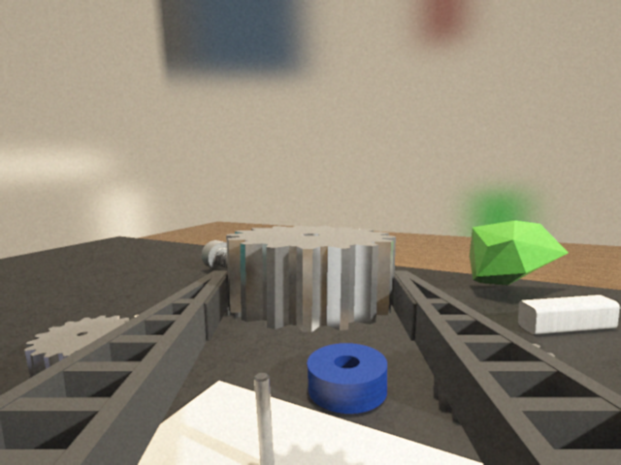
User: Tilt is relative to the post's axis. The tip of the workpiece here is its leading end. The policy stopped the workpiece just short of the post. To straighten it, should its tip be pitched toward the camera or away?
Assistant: Its tip should be pitched away from the camera.
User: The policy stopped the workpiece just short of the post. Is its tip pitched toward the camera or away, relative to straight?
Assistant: Its tip is pitched toward the camera.
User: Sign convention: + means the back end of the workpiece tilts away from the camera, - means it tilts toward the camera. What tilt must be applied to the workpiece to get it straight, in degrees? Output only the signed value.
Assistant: -2.7
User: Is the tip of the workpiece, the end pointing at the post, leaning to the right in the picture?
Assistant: No
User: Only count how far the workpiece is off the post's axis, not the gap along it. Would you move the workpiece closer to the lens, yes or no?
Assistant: No
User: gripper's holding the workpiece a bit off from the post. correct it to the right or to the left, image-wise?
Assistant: to the left
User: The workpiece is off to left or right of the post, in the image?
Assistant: Right
